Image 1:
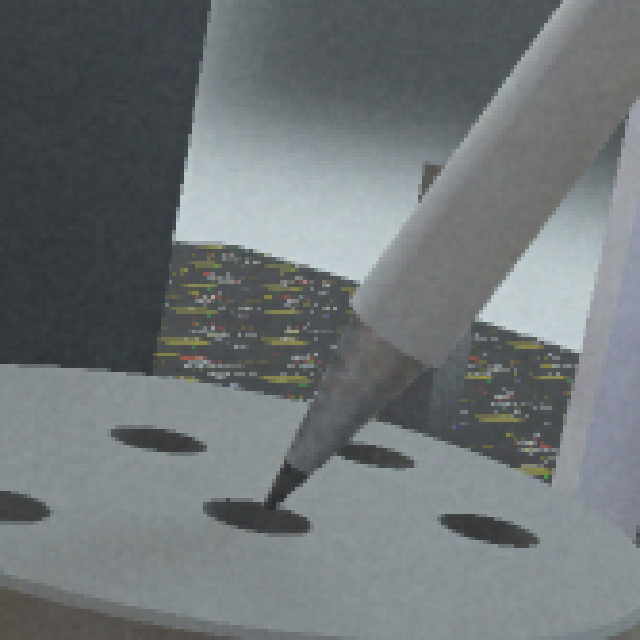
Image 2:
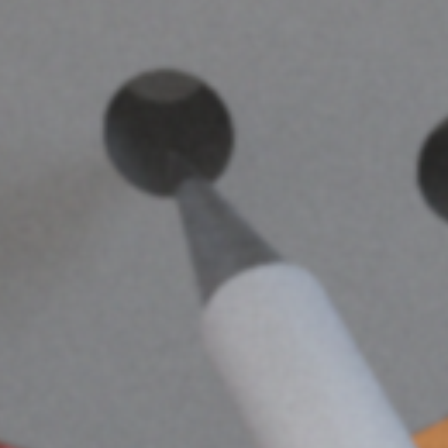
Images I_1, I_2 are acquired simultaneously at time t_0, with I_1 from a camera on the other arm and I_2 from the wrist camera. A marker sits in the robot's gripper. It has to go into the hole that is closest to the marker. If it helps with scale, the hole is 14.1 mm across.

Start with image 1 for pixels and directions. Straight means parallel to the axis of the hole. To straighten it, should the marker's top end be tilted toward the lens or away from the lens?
Away from the lens, 6.7 degrees.
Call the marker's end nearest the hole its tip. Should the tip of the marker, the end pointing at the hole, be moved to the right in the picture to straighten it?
Yes
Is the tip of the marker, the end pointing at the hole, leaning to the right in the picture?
No
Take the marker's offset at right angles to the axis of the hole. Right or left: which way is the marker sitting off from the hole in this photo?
right
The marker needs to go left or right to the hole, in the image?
Left
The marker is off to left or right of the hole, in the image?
Right
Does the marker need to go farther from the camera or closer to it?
Farther from the camera, by 1 mm.
